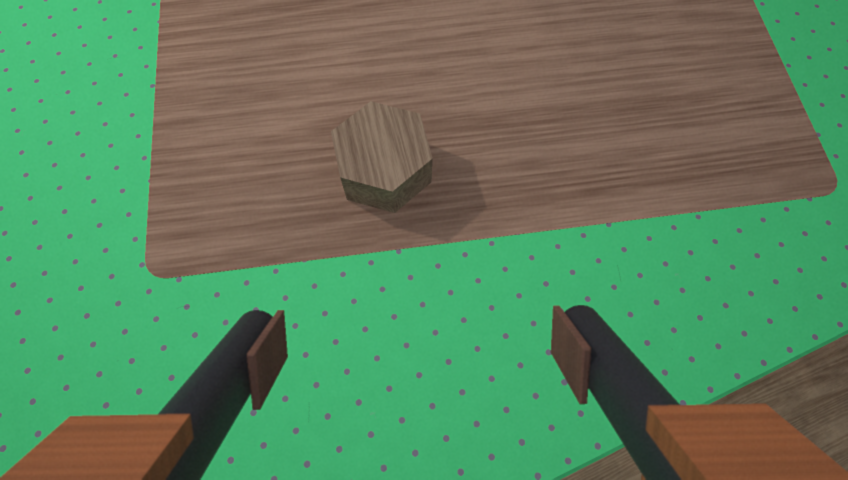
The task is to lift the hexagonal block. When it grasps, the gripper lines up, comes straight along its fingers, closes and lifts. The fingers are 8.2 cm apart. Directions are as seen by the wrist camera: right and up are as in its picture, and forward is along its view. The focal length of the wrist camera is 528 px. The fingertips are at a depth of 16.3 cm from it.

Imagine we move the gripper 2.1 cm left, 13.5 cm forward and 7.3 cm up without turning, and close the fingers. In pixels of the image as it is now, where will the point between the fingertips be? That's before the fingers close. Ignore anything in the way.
(384, 160)

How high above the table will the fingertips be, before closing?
1.6 cm

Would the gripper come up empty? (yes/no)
no

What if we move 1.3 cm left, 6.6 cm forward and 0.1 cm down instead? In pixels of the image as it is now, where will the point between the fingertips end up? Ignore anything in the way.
(390, 308)

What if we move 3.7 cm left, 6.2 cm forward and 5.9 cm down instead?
(335, 445)
